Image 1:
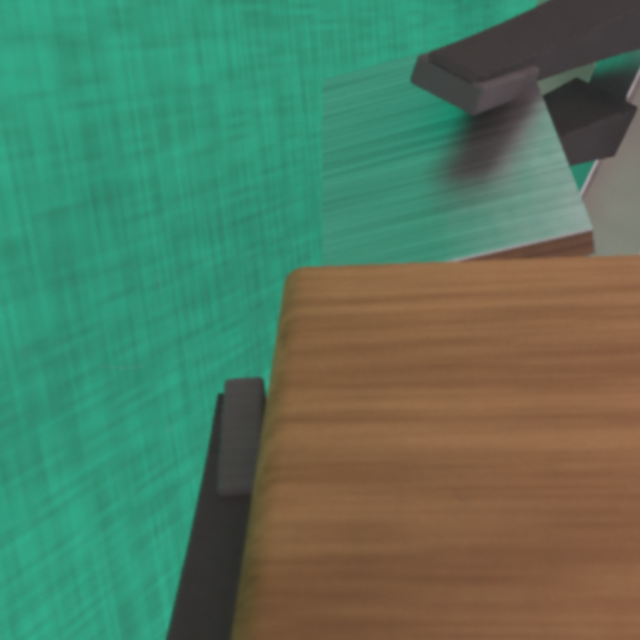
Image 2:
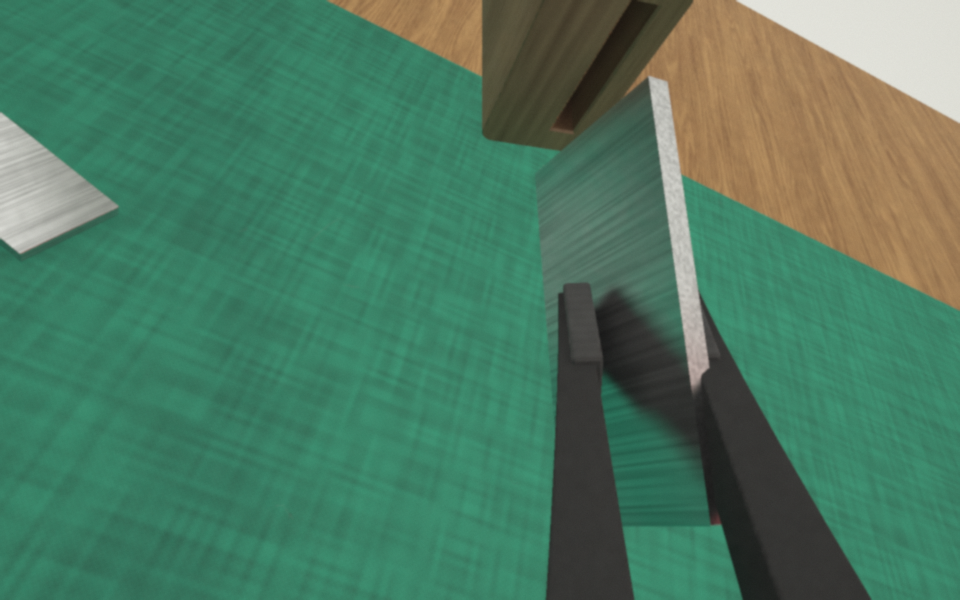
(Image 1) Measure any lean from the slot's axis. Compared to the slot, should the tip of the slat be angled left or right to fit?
Left.
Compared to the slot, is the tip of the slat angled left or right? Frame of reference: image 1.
Right.
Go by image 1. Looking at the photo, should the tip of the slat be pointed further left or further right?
It should be pointed further left.
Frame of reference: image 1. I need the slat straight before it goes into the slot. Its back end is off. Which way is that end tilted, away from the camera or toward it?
Toward the camera.
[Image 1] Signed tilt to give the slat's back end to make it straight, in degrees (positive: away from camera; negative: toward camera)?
+4°
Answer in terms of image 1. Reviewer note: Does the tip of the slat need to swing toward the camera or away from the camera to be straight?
The tip needs to swing 4° toward the camera.
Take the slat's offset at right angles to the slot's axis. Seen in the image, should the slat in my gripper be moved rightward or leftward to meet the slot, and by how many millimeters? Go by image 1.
Rightward, 4.3 mm
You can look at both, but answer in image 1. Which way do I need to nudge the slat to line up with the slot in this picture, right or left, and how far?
Right, 4.3 mm
